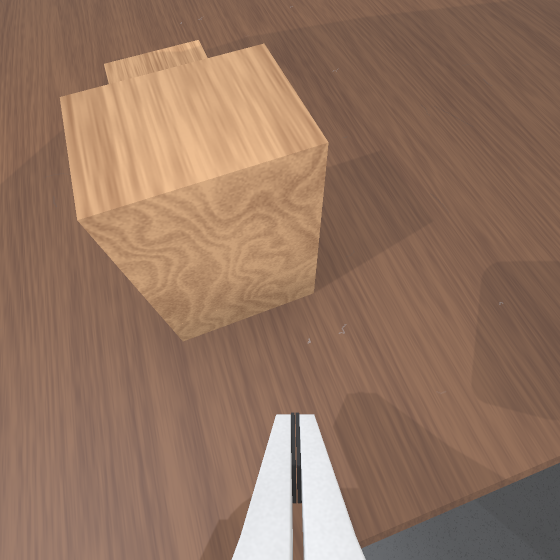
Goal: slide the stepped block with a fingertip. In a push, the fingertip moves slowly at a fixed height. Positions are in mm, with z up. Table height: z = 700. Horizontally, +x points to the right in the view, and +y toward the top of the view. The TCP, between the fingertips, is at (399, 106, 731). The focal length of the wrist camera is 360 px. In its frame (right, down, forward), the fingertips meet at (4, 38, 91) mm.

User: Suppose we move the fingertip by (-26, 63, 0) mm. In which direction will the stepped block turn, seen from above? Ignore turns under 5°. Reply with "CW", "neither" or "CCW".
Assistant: neither
